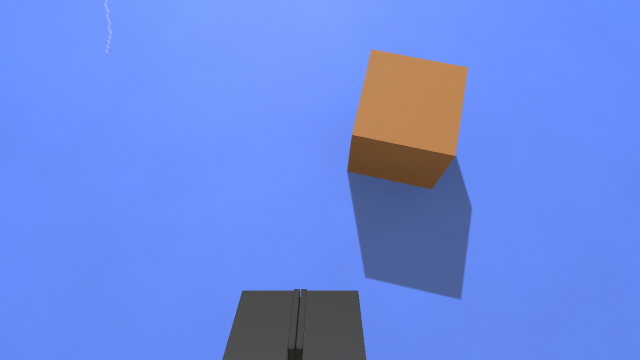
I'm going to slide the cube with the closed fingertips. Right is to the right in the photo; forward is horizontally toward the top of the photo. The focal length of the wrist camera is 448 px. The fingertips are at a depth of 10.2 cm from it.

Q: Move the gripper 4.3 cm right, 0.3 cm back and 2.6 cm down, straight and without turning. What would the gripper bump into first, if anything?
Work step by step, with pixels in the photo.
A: Path of the gripper's tip: (300, 307) to (460, 325)
Height above the table: 1.3 cm to -1.3 cm
After 2.1 cm, a finger hits the table at (369, 331).
Answer: The table

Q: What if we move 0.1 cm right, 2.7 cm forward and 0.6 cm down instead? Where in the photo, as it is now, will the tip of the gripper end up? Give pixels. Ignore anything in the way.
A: (306, 200)
